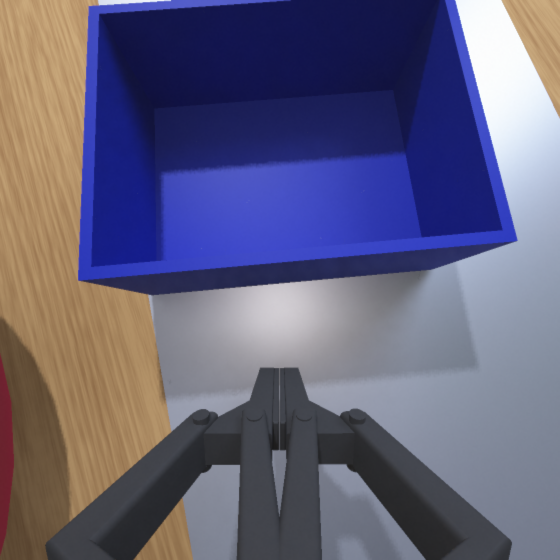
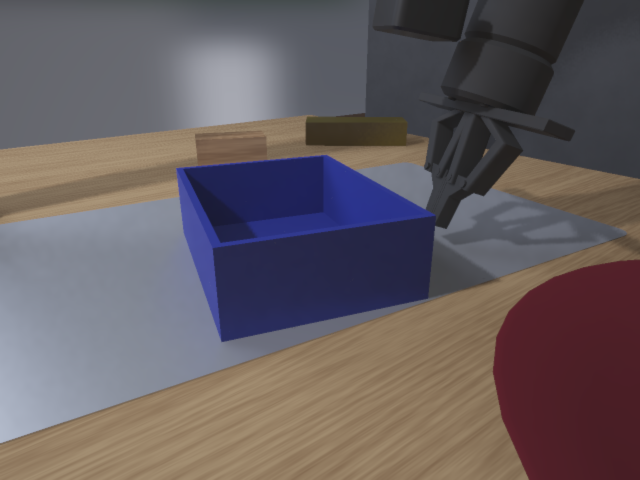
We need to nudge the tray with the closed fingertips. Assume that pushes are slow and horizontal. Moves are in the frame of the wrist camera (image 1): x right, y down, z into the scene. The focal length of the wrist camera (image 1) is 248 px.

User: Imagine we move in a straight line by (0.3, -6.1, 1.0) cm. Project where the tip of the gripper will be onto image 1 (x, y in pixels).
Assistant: (286, 235)

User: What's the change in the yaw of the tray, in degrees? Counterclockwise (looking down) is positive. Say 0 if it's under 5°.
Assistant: 0
